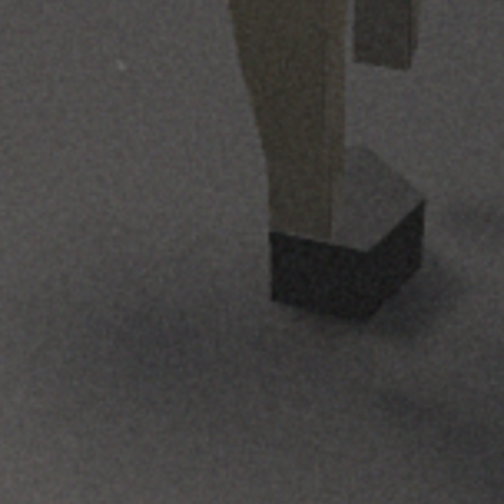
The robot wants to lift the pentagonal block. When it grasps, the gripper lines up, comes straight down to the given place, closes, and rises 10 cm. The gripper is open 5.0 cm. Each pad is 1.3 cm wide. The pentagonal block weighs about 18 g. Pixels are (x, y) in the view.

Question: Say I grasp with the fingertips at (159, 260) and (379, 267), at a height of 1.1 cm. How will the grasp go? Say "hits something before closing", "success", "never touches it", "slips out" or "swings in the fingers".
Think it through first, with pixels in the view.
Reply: Way in: a finger hits the pentagonal block at (383, 212).
Answer: hits something before closing
